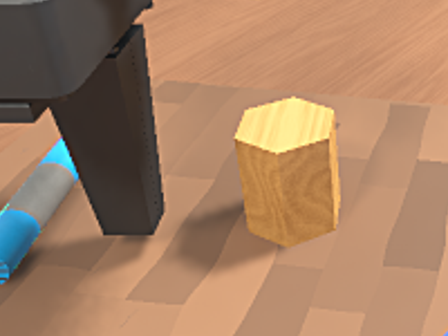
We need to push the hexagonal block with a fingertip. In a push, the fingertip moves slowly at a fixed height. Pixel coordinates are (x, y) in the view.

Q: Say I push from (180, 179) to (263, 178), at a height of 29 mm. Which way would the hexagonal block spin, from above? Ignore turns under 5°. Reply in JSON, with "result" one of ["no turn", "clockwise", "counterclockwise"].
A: {"result": "counterclockwise"}
